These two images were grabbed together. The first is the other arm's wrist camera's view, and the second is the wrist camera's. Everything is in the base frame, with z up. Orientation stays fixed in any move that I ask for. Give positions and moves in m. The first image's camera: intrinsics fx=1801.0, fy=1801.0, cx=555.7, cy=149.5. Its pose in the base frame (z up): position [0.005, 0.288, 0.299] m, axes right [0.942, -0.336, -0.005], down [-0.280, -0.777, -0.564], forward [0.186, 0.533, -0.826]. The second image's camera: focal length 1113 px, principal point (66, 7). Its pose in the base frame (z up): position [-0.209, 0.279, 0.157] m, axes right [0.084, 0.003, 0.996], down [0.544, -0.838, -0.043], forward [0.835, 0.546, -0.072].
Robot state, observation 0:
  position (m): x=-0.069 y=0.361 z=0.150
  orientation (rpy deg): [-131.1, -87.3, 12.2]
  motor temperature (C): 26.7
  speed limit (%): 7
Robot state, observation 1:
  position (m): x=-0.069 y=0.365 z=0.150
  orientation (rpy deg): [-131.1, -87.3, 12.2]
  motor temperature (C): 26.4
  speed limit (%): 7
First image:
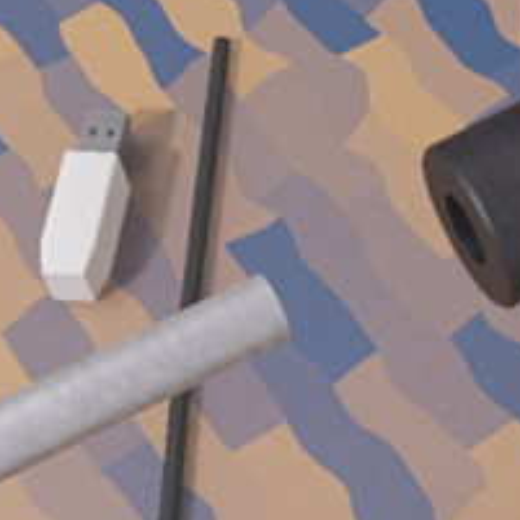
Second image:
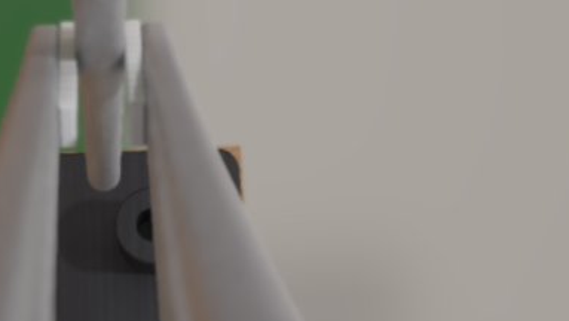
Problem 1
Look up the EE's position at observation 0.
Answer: x=-0.069 y=0.361 z=0.150

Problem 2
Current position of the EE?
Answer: x=-0.069 y=0.365 z=0.150
